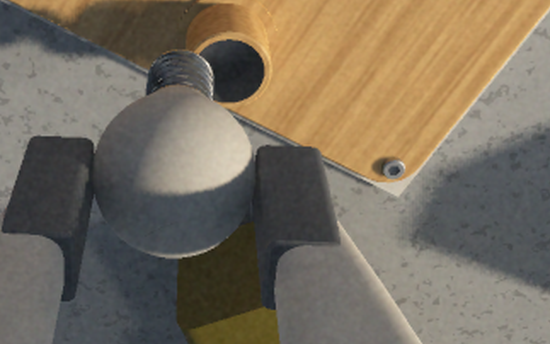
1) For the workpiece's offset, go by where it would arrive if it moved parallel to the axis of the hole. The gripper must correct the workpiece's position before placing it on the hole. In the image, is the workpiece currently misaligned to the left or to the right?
To the left
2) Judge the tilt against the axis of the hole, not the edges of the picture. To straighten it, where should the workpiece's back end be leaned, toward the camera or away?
It should be leaned toward the camera.
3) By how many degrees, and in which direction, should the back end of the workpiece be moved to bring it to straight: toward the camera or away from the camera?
4.7°, toward the camera
